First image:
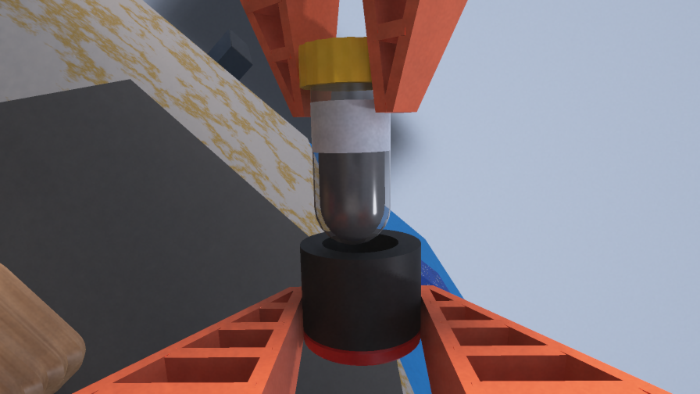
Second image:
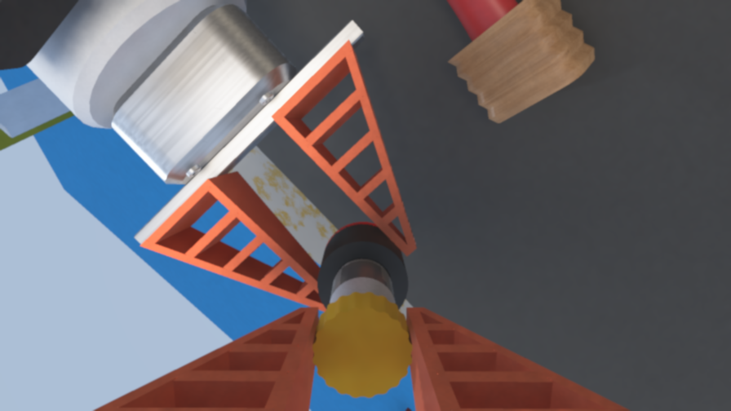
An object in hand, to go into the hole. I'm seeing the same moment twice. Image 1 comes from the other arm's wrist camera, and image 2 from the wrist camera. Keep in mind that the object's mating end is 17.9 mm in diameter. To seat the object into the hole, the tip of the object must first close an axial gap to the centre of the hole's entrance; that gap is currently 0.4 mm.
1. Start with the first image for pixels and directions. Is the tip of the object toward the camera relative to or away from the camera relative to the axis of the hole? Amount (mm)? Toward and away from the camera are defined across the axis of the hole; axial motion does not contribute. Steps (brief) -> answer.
The first image: tip at [353, 242], hole at [360, 242]
The second image: tip at [362, 278], hole at [362, 284]
Let g be the gap along the axis, d the offset away from the first image's camera, and s the offset to the right in the first image
s ≈ -1.7 mm
In the first image it looks -0.1 mm out along the axis: 0.97 g + 0.26 d = -0.1
In the second image it looks -0.1 mm across the axis (right is positive): 0.68 d - 0.73 s = -0.1
Solving: g = 0.4 mm, d = -2.0 mm
=> Toward, 2.0 mm

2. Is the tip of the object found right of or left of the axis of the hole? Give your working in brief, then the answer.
Tip at [353, 242], hole at [360, 242]
Gap along the axis ≈ 0.4 mm
Pushed straight in, it lands at [353, 244]
Its miss has a component of 6.9 px left
Scale that way ≈ 4.18 px/mm
Offset = 6.9 / 4.18 = 1.7 mm
=> Left

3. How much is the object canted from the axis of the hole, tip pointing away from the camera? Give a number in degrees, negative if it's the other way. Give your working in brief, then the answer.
If it were straight, the object would be seen about 75° from end-on
It's seen about 75° from end-on
Its tail end leans 75 - 75 = 0°
=> 0

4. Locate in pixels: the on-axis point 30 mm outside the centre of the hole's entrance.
[357, 115]

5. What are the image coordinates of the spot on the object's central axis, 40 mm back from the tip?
[349, 67]

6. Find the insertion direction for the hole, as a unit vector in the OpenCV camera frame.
[0.02, 0.99, 0.16]

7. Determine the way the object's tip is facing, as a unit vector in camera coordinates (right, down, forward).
[0.02, 0.99, 0.16]

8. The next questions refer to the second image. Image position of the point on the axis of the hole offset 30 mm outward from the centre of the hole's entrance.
[362, 331]

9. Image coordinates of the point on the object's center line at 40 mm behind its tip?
[362, 343]

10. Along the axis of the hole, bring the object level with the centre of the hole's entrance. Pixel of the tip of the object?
[362, 277]
